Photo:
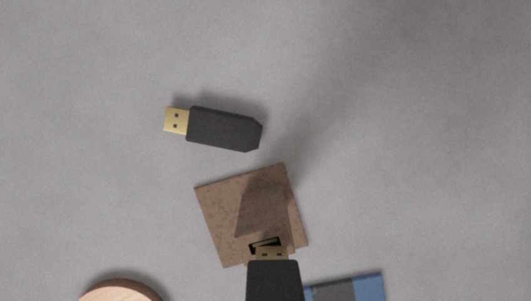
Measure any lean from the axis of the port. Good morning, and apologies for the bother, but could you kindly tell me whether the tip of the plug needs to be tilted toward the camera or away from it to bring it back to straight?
Away
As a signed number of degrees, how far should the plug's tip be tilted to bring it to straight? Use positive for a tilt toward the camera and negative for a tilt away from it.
-3°
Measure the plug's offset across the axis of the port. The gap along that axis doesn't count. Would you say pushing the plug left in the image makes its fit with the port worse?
No
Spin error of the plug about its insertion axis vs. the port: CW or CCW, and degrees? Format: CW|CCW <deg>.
CW 16
